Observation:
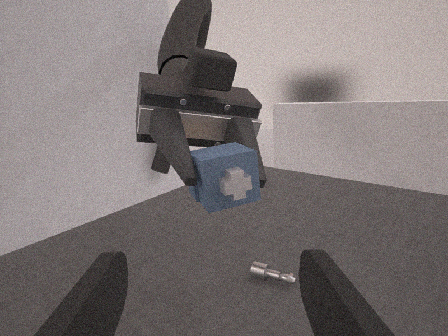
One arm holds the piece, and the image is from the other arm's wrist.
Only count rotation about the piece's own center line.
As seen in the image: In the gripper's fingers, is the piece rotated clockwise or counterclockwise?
Counterclockwise

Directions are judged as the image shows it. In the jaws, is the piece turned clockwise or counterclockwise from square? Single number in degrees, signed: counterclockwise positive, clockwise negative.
+15

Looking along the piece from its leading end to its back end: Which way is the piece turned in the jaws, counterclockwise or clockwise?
Counterclockwise
